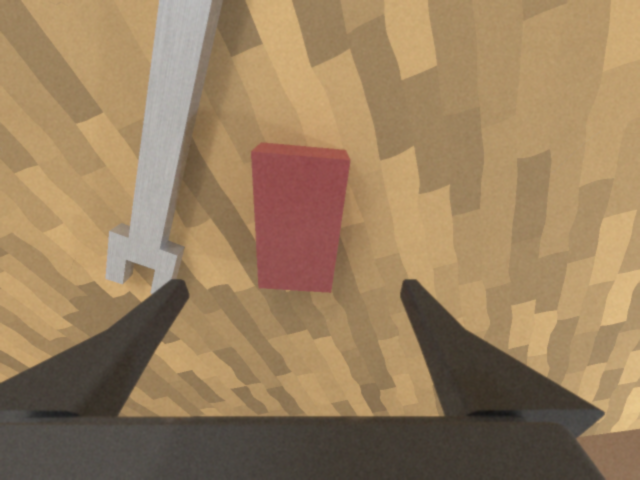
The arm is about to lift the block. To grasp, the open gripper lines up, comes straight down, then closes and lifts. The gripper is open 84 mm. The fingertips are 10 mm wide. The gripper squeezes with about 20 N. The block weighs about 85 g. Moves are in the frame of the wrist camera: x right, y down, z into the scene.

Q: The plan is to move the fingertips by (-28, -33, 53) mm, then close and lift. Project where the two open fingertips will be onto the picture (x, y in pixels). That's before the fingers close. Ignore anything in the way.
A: (187, 217) and (325, 217)

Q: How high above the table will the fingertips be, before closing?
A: 8 mm

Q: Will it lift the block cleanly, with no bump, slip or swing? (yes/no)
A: no

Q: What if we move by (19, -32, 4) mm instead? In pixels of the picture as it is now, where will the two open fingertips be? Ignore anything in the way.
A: (239, 208) and (443, 208)

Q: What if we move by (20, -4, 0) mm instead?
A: (237, 277) and (451, 276)

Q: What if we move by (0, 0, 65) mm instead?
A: (240, 268) and (368, 268)

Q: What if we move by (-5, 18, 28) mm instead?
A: (205, 312) and (372, 311)
